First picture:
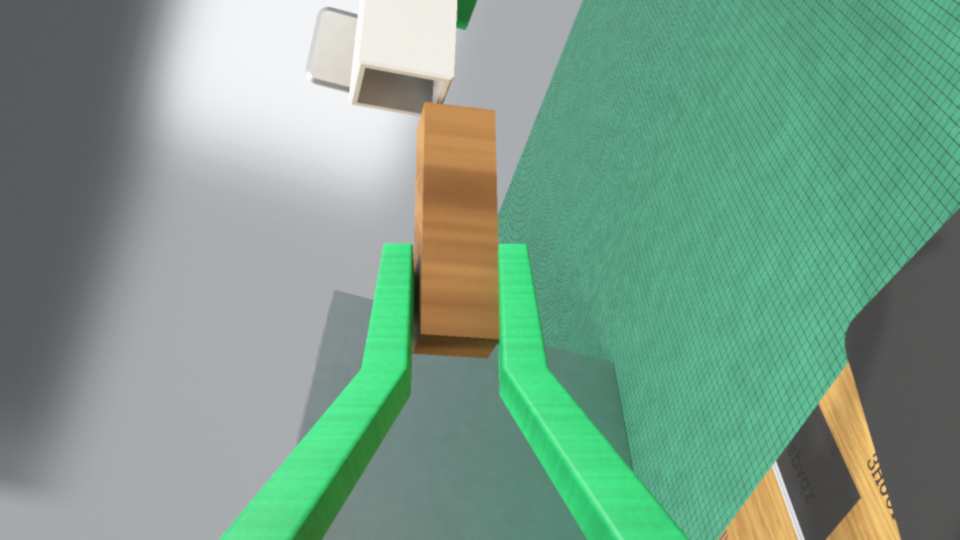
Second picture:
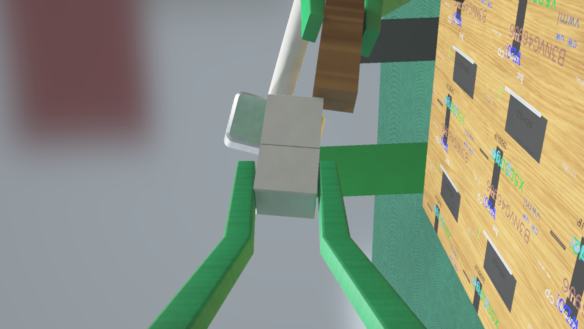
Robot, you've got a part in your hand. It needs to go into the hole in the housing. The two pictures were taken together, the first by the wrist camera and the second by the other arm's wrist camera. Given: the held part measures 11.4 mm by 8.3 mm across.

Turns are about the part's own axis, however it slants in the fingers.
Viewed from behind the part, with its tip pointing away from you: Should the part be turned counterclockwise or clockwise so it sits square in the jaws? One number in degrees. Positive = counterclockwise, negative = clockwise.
11
